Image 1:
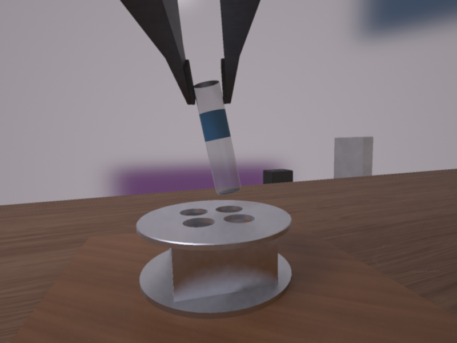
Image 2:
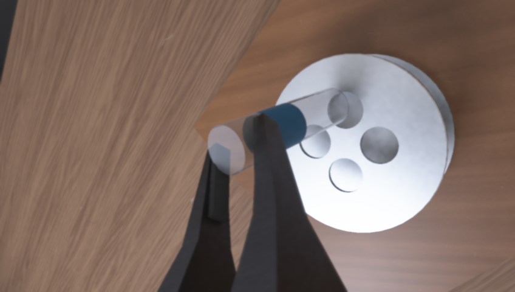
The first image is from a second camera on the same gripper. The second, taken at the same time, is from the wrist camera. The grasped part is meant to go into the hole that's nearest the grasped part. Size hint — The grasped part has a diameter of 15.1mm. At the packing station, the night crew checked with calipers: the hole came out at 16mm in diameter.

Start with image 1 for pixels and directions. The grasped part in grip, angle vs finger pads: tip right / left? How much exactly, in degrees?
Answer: 10.5 degrees right
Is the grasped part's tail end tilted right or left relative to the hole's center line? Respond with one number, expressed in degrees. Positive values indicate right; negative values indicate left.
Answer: -10.5
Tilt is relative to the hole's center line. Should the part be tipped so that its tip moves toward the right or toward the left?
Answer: Its tip should move toward the left.
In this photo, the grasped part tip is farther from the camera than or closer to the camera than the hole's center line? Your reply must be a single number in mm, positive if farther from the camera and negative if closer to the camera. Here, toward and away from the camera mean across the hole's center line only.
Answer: 3.5
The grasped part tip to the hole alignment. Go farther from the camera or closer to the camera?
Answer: closer
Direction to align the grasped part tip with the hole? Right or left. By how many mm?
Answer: 0.2 mm left
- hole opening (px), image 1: (229, 209)
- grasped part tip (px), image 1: (229, 191)
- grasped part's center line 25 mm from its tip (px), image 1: (220, 149)
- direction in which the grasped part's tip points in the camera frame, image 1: [0.20, 0.97, 0.12]
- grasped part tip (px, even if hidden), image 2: (333, 105)
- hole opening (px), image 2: (344, 110)
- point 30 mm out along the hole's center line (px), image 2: (317, 120)
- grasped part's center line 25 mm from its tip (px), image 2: (298, 120)
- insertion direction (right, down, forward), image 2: [0.53, -0.19, 0.83]
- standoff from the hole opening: 9.7 mm
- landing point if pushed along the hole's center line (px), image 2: (341, 103)
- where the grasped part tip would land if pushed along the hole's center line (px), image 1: (229, 207)
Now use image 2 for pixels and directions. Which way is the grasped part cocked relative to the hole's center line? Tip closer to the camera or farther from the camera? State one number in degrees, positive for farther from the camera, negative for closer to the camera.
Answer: -10.1
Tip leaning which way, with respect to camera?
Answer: Toward the camera.
